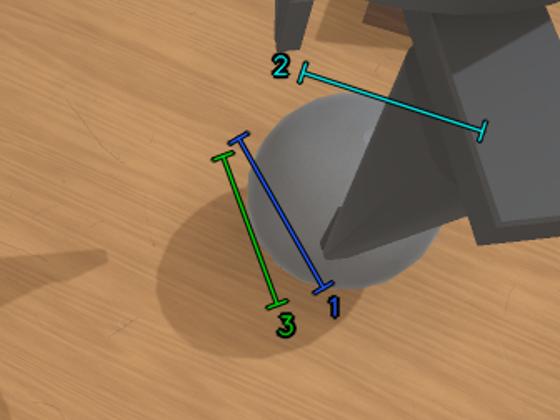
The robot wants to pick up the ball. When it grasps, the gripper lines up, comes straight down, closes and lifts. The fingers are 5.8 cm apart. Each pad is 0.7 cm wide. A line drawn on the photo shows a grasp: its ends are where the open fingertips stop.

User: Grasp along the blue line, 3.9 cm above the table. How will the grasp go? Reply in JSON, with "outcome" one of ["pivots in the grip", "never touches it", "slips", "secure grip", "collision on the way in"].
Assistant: {"outcome": "slips"}
